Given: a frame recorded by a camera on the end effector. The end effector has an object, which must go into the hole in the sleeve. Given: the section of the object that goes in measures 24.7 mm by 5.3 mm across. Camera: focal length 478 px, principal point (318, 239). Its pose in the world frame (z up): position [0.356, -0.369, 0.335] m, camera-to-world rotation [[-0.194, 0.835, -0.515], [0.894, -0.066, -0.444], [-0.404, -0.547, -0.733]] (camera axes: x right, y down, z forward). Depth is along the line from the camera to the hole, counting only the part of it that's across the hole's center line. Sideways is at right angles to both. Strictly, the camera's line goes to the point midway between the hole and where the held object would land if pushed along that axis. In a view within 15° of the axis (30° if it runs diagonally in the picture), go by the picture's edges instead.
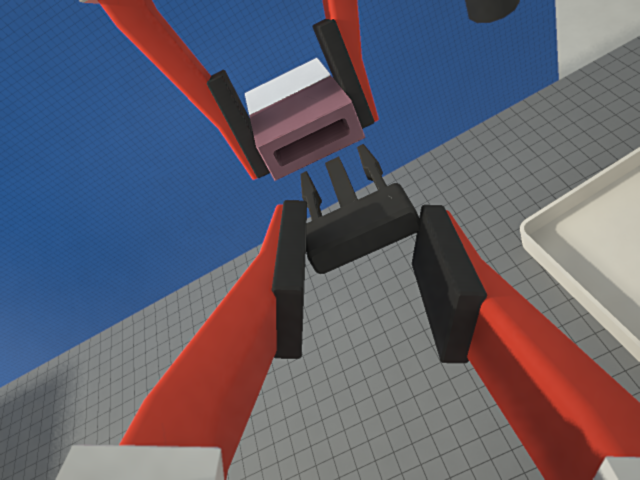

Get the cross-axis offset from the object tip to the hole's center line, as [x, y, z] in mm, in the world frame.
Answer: [-0.1, -3.3, 7.6]

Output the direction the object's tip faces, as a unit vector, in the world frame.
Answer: [-0.86, -0.45, -0.24]

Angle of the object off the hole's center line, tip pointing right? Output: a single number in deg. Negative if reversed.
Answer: +3

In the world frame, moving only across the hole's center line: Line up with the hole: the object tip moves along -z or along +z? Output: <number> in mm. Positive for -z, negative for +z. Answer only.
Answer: -8

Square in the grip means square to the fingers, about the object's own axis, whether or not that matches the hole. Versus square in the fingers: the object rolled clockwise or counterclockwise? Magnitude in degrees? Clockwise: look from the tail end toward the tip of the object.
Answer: counterclockwise, 27°

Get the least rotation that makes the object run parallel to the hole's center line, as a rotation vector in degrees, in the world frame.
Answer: [-1, 0, 3]

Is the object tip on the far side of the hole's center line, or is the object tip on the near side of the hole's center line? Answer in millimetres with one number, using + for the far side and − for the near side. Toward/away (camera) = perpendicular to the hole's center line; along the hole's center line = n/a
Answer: +8

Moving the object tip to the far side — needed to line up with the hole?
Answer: no
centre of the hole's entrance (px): (312, 142)
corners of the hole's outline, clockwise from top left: (272, 152), (344, 116), (351, 133), (280, 167)
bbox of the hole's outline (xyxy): [272, 116, 351, 167]
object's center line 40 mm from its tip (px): (361, 234)
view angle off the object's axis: 27°
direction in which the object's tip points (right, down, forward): [-0.14, -0.56, 0.82]
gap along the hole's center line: 6 mm
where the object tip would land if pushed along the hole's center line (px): (330, 157)
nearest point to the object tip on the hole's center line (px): (315, 150)
